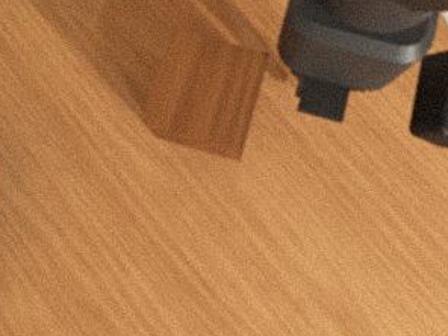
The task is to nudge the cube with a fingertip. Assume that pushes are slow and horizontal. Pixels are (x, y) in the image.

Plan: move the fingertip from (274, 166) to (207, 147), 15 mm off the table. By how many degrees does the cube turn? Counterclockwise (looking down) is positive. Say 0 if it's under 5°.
-25
